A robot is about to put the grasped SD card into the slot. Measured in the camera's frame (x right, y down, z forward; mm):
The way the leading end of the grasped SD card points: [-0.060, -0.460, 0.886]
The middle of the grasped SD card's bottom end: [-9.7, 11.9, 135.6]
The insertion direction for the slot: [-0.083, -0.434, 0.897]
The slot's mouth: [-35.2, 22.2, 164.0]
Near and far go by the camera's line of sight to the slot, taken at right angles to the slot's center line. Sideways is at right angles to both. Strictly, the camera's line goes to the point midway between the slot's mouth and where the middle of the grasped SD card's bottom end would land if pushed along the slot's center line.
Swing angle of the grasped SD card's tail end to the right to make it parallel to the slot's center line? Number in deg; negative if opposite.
1
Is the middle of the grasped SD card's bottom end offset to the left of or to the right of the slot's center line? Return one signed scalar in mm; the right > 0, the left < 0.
20.2
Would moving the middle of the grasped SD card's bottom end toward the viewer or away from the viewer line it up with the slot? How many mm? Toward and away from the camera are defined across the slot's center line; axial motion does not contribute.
24.9 mm away
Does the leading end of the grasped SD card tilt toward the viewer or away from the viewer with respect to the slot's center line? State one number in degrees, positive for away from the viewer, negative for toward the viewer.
-2
